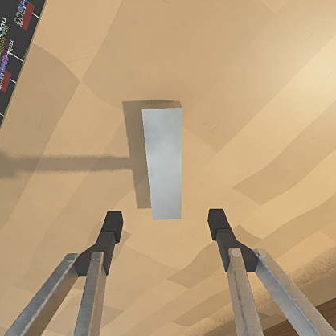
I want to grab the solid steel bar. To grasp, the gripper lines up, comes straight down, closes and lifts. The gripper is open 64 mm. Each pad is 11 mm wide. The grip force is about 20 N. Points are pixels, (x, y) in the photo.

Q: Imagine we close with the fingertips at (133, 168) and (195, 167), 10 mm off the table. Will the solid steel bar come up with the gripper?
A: Yes.
